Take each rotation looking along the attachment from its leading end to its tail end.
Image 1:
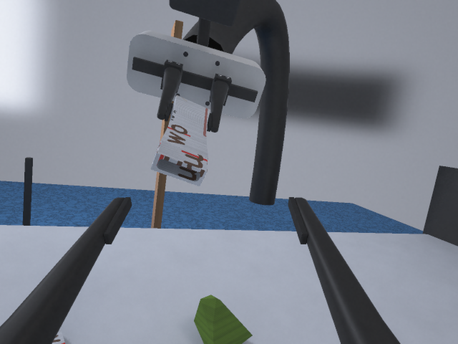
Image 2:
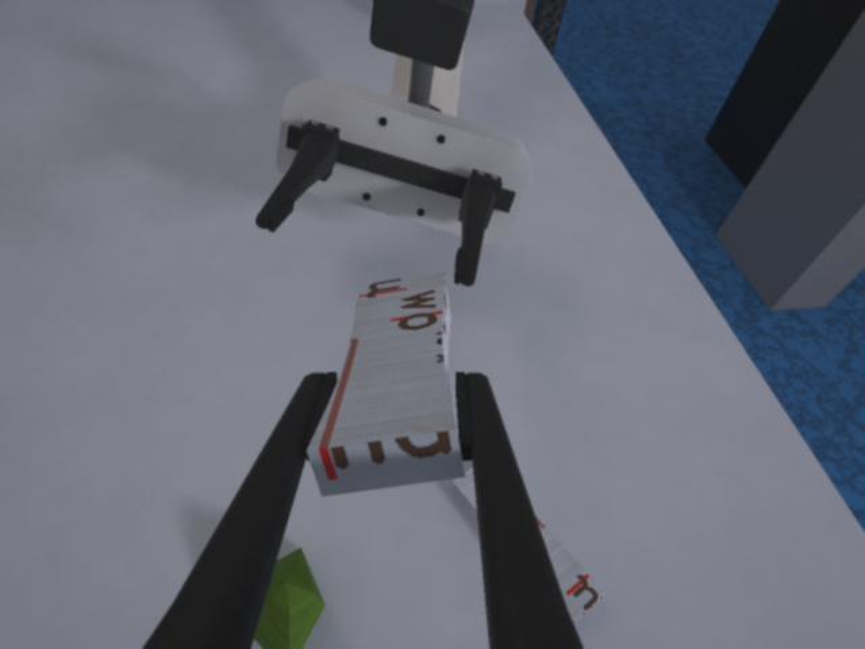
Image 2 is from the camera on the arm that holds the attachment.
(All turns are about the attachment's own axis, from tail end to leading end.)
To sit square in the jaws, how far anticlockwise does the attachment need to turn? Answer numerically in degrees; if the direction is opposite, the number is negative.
+10

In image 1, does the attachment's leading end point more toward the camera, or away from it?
Toward

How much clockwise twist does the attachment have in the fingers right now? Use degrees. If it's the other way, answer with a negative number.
+10
